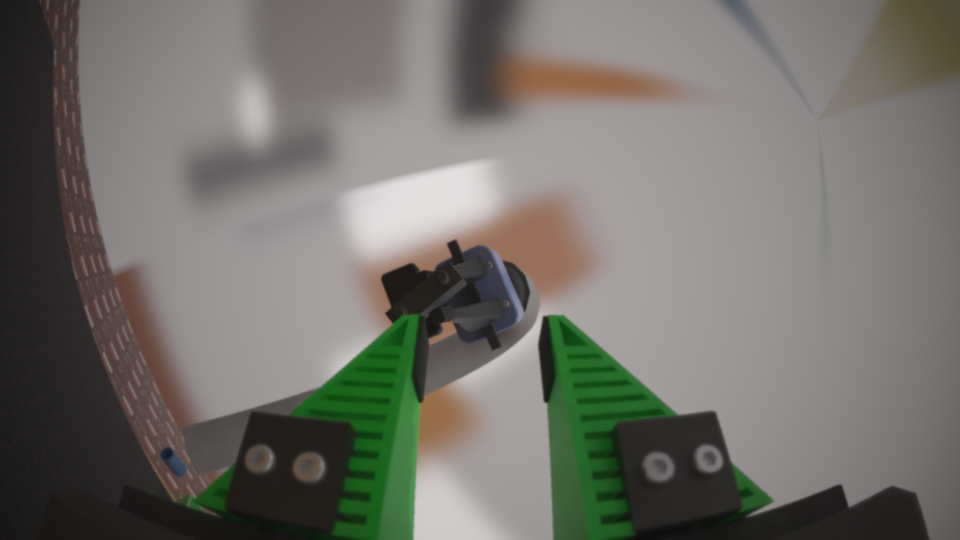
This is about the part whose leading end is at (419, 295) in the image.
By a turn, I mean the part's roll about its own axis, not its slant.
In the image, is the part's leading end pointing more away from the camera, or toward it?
Toward

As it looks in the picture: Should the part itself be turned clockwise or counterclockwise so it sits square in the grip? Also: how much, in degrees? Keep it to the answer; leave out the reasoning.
Clockwise, 16°
